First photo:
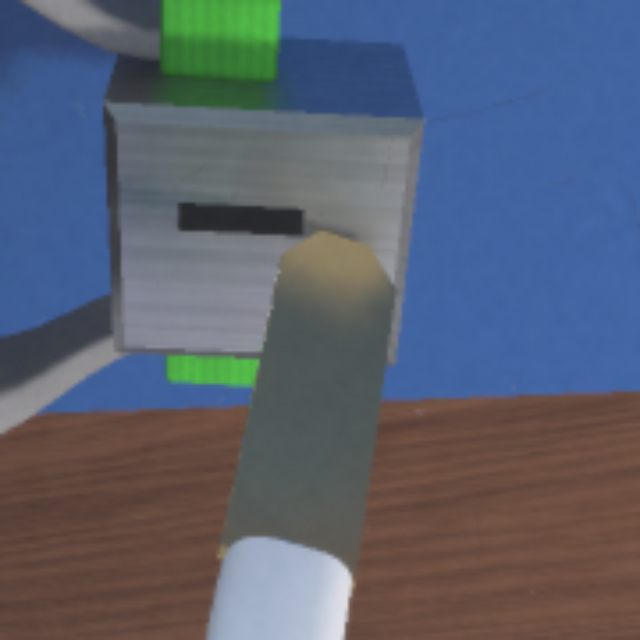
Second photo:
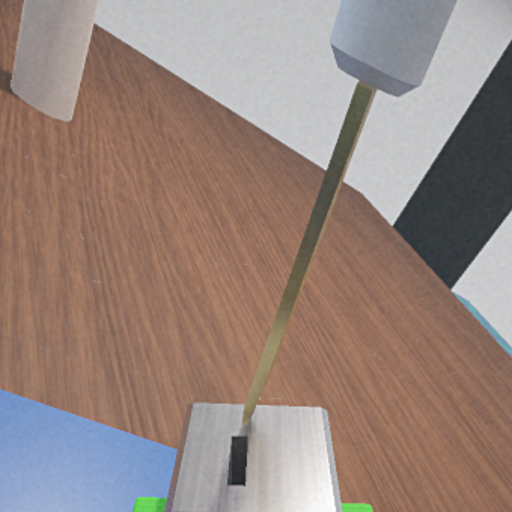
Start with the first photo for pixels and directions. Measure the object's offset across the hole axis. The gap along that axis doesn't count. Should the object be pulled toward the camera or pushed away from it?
pulled
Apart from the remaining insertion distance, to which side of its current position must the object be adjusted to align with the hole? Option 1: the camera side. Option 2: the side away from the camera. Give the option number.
1
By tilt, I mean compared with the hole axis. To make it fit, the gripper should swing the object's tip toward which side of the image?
Left
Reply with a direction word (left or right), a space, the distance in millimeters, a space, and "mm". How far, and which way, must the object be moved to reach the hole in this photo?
left 14 mm
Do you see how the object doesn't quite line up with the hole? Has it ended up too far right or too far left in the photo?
It's ended up too far right.
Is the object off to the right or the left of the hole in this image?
The right
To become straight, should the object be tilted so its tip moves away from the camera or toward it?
It should be tilted so its tip moves away from the camera.
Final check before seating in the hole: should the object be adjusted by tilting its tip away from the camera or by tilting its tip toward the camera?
It should be adjusted by tilting its tip 14.9° away from the camera.
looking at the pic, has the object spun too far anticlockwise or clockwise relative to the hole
clockwise
